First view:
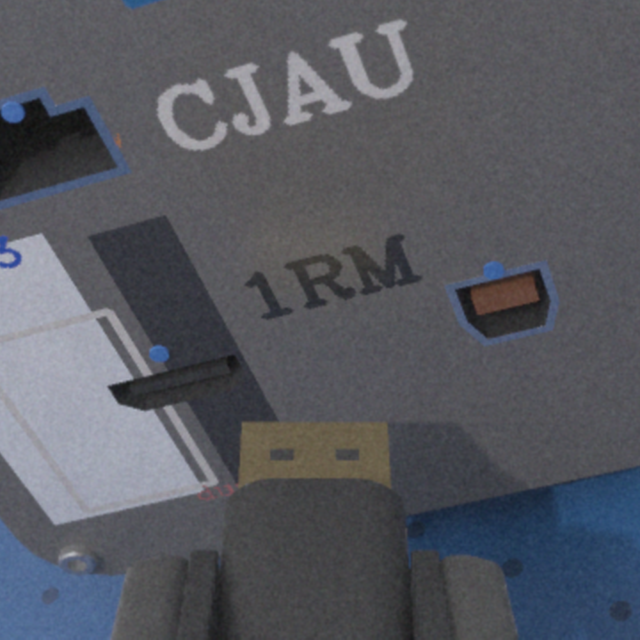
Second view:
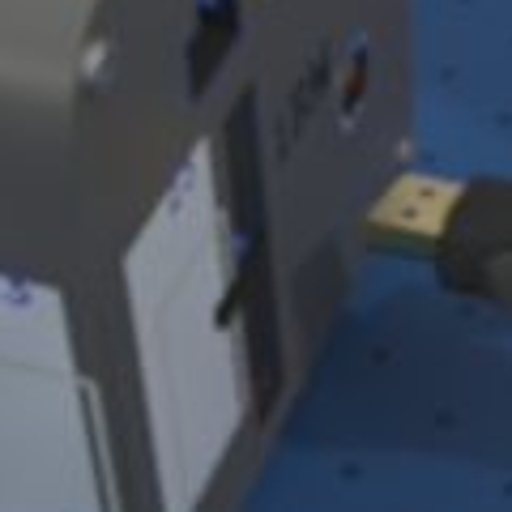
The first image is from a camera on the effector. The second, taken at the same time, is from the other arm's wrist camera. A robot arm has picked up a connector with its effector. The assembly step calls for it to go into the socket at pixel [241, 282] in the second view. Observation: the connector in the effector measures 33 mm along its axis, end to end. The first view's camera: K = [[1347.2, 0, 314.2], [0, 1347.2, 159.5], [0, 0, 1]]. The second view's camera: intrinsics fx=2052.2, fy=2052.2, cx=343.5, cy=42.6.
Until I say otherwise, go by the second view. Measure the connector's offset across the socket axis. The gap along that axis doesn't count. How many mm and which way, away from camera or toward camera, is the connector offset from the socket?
10.8 mm away from the camera.
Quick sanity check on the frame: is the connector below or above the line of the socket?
Above
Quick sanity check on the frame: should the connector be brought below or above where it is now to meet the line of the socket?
Below
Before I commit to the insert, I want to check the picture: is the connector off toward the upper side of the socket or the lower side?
It's off toward the upper side in the picture.
